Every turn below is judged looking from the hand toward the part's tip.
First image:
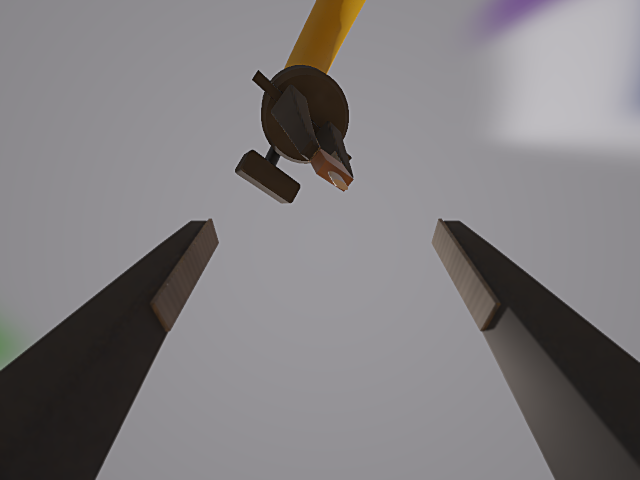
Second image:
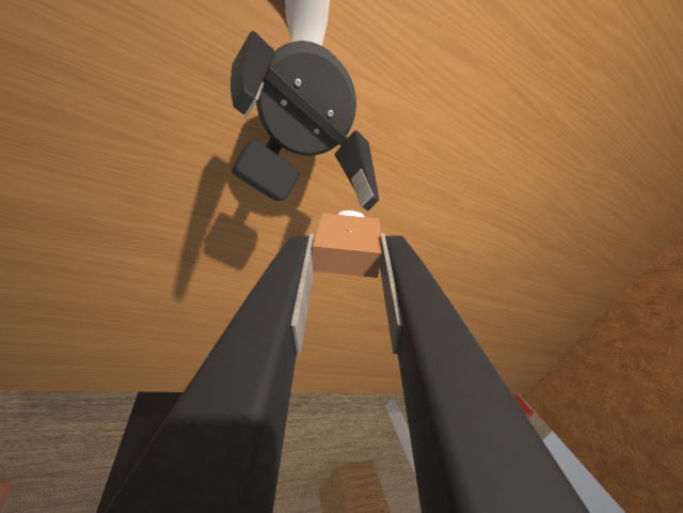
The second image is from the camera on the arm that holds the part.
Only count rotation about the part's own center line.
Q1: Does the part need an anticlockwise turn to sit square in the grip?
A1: Yes
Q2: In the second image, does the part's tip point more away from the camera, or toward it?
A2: Away
